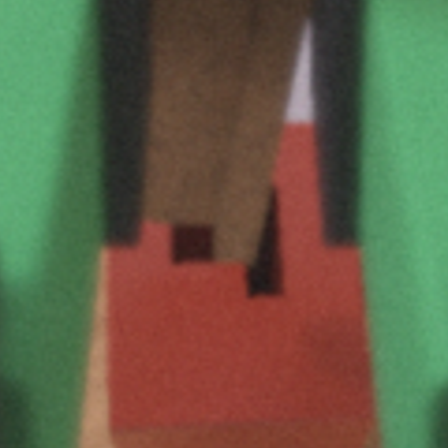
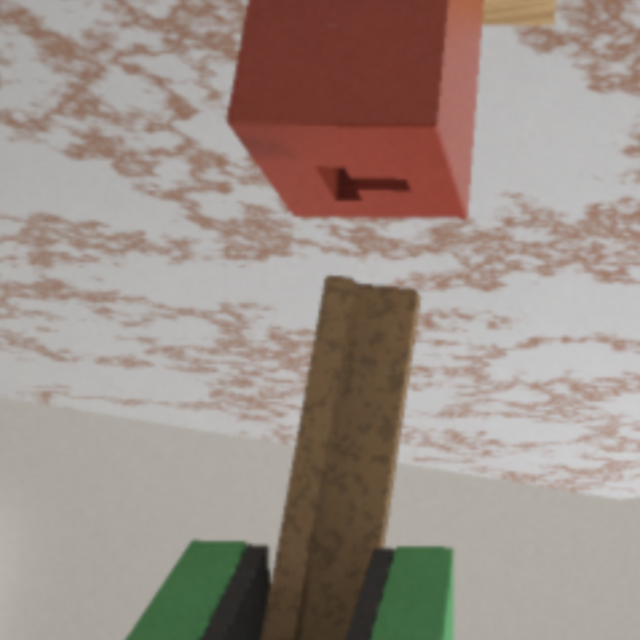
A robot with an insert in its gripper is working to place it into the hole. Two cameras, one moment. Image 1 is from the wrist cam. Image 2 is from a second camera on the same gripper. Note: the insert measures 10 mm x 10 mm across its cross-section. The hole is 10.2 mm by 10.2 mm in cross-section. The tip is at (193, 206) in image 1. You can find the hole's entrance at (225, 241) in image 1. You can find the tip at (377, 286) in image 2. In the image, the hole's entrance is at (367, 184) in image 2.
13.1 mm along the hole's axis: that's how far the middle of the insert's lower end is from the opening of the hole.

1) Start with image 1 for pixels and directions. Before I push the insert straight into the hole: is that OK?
No. Tilt the insert's rear end 4° to the left and 7° toward the bottom of the picture, pivoting on its tip. Roll it 3° anticlockwise, as seen from its rear end. Shift the insert 3 mm to the right. Then guide it straight in.
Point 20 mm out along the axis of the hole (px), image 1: (225, 178)
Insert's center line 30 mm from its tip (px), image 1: (218, 37)
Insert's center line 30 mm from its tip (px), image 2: (333, 559)
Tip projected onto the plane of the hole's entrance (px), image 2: (388, 183)
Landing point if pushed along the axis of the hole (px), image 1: (196, 246)
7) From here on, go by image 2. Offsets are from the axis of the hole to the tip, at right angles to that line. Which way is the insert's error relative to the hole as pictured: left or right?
Right
